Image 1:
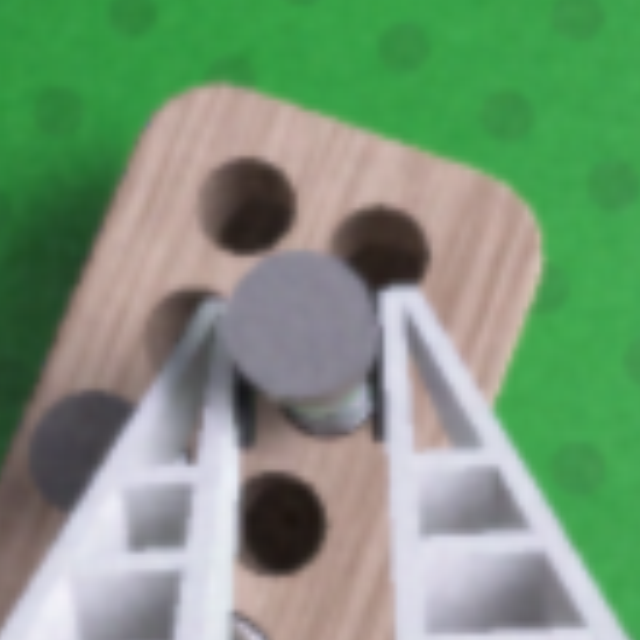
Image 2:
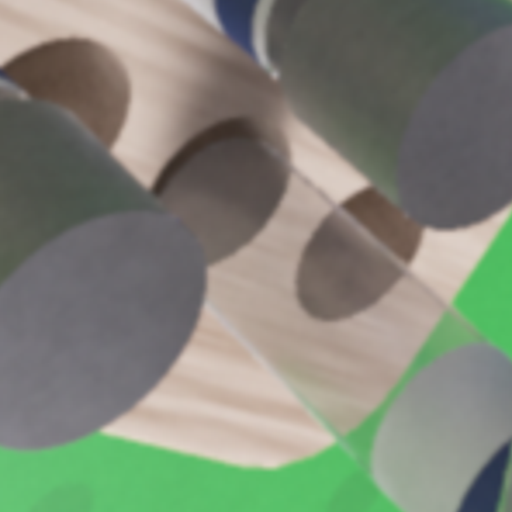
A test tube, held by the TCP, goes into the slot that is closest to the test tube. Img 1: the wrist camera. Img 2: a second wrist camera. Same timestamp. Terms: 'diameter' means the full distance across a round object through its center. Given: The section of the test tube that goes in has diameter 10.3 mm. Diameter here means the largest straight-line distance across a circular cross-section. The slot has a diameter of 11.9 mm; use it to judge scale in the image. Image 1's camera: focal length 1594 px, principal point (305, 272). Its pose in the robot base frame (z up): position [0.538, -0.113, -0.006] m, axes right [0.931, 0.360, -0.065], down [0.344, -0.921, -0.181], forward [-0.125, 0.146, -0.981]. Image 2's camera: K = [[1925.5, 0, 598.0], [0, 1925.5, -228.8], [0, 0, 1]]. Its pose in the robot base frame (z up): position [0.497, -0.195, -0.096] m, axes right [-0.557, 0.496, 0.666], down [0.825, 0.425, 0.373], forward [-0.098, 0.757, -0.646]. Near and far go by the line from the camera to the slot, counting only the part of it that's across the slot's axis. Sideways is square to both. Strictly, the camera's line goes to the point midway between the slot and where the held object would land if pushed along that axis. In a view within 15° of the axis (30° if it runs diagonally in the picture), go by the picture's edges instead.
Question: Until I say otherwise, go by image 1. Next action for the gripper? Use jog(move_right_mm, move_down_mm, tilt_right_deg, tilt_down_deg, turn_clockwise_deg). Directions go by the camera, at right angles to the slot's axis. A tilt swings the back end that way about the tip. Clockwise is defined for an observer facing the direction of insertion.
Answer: jog(-0.3, -0.3, 0, 0, 0)
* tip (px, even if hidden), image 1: (330, 390)
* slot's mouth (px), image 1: (327, 387)
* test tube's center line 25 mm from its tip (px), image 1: (317, 362)
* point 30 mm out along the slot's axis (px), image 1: (311, 353)
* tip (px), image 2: (214, 199)
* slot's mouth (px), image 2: (218, 193)
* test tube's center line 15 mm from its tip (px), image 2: (344, 323)
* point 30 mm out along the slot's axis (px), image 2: (499, 462)
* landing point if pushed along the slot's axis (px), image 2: (213, 198)
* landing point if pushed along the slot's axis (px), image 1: (330, 390)
